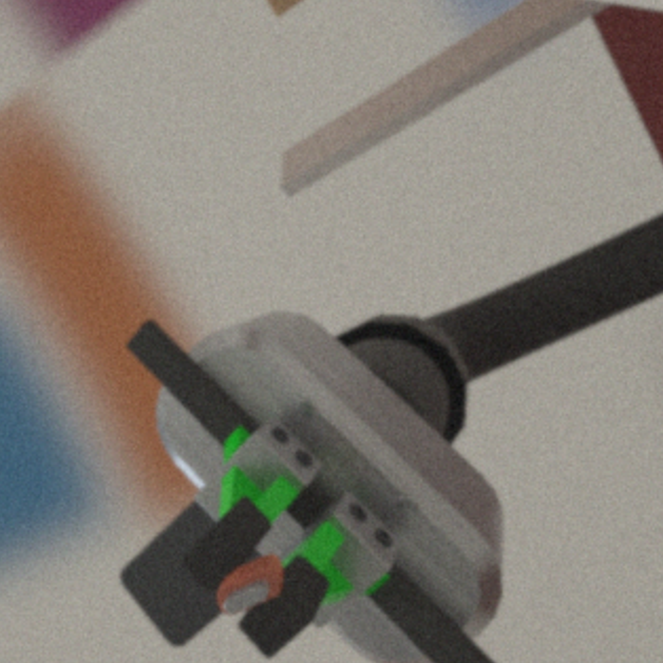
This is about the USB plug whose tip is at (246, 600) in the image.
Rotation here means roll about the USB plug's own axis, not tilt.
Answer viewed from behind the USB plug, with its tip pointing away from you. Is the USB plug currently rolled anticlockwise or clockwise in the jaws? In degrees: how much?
anticlockwise, 19.6°

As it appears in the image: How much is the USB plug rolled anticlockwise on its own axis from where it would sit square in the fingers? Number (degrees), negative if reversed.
-19.6

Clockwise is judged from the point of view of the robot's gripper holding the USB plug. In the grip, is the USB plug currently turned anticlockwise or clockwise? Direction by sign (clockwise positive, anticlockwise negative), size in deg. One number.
-19.6

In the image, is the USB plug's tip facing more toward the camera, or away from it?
toward
